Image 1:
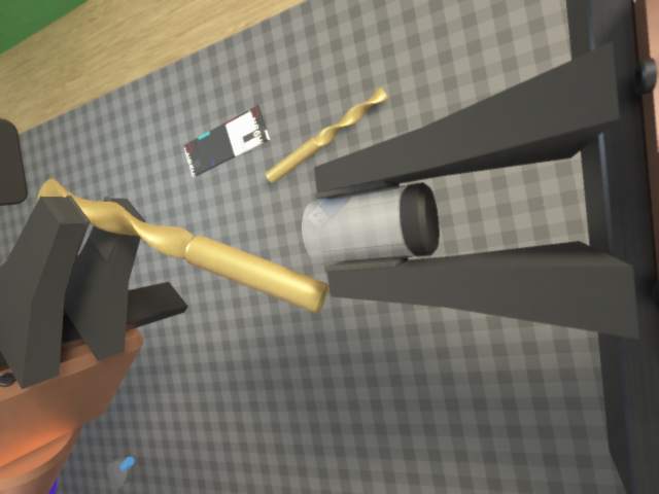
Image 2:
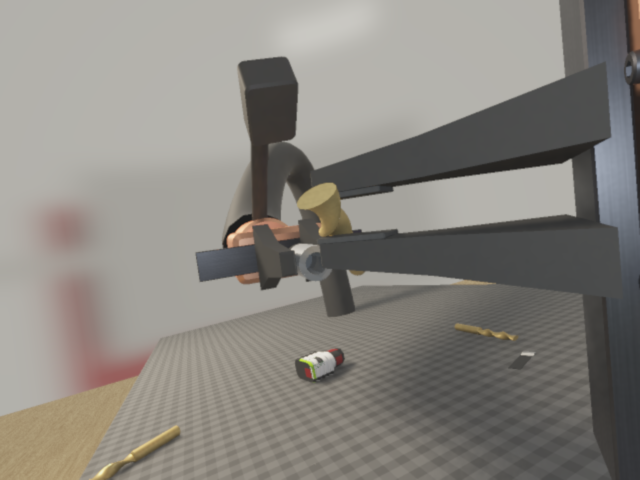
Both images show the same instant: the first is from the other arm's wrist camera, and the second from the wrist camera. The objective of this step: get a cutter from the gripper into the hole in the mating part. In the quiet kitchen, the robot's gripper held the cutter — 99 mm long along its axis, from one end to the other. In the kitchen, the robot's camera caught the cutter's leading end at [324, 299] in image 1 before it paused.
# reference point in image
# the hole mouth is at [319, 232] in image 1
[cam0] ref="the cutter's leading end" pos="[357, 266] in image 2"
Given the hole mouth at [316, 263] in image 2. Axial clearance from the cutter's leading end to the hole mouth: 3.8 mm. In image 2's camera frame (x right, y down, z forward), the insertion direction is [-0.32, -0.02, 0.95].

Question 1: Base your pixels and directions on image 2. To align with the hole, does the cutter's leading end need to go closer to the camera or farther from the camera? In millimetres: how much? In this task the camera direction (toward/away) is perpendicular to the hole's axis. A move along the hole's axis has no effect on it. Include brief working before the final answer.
Image 2: leading end at [357, 266], hole at [316, 263]
Image 1: leading end at [324, 299], hole at [319, 232]
Let g be the gap along the axis, d the offset away from image 2's camera, and s the offset downward in image 2
s ≈ -3.2 mm
In image 2 it looks 20.5 mm out along the axis: 0.32 g + 0.95 d + 0.03 s = 20.5
In image 1 it looks 1.0 mm out along the axis: 0.87 g - 0.18 d - 0.46 s = 1.0
Solving: g = 3.7 mm, d = 20.4 mm
Final answer: Closer, 20.4 mm

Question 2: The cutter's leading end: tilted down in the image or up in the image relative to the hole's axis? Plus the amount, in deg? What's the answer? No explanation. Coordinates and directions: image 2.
Down, 7°

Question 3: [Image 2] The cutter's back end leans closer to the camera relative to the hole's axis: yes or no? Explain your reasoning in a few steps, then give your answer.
Leading end at [357, 266]
50 mm back along its center line: [345, 244]
If it were straight, that would be at [417, 279]
The difference has a component of 66.2 px closer to the camera
At about 2.45 px/mm, that's 66.2 / 2.45 = 27.0 mm
Its back end leans asin(27.0 / 50) = 33° that way, so its leading end points farther from the camera
Final answer: Yes
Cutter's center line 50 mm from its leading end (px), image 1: [178, 242]
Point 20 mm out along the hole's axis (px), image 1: [263, 240]
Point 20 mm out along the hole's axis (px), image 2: [330, 267]
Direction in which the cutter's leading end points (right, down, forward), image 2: [0.20, 0.23, 0.95]
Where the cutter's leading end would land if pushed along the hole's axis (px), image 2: [354, 265]
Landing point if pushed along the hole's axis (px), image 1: [335, 299]
